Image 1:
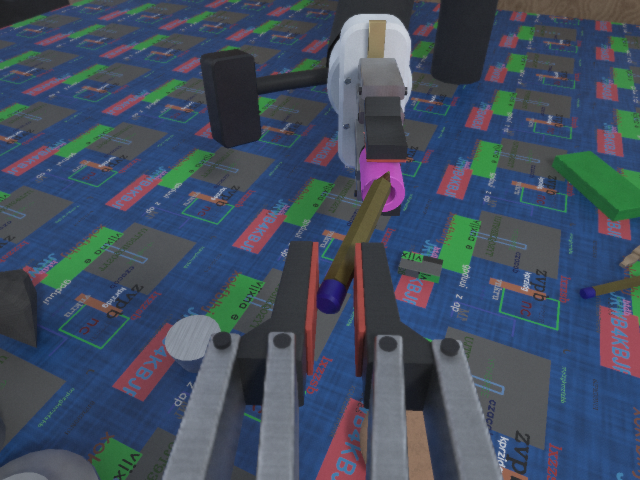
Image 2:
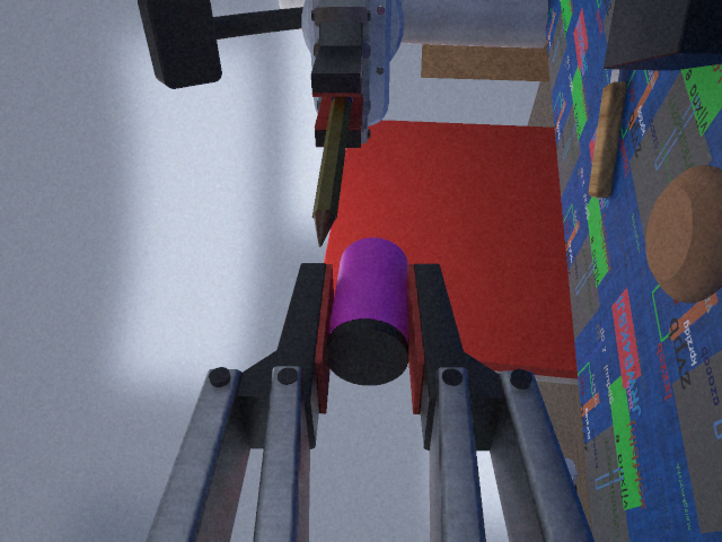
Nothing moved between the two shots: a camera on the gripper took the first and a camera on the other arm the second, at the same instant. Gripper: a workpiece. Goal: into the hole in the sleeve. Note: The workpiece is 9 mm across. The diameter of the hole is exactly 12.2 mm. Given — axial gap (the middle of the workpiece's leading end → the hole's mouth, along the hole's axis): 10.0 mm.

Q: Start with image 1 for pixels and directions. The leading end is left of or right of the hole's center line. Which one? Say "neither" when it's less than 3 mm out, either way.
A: right
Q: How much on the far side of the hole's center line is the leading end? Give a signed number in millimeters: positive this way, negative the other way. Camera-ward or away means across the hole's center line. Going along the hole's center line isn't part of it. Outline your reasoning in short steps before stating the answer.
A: Image 1: leading end at (388, 171), hole at (383, 194)
Image 2: leading end at (320, 246), hole at (374, 265)
Let g be the gap along the axis, d the offset away from image 1's camera, and s the offset to the right in image 1
s ≈ 4.1 mm
In image 1 it looks -10.0 mm out along the axis: 0.55 g + 0.84 d - 0.01 s = -10.0
In image 2 it looks 4.8 mm out along the axis: 0.6 g - 0.11 d - 0.79 s = 4.8
Solving: g = 10.0 mm, d = -18.4 mm
Answer: -18.4
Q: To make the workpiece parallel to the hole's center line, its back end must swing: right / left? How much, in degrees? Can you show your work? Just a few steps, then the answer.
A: Leading end at (388, 171)
50 mm back along its center line: (358, 236)
If it were straight, that would be at (399, 240)
The difference has a component of 39.8 px left
At about 2.7 px/mm, that's 39.8 / 2.7 = 14.7 mm
Its back end leans asin(14.7 / 50) = 17° that way, so its leading end points right
Answer: right, 17 deg
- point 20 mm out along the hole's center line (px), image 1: (386, 218)
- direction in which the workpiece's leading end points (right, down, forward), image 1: [0.34, -0.60, 0.73]
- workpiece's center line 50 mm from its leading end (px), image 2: (334, 147)
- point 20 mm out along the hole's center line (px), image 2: (376, 231)
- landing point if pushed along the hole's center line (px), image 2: (316, 263)
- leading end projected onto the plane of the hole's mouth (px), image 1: (387, 161)
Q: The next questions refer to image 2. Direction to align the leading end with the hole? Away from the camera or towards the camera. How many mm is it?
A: towards, 3.2 mm
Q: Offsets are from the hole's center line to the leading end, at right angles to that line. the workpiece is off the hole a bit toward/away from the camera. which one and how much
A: away, 3.2 mm
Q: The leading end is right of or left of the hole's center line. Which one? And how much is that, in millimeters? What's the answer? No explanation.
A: left, 18.6 mm
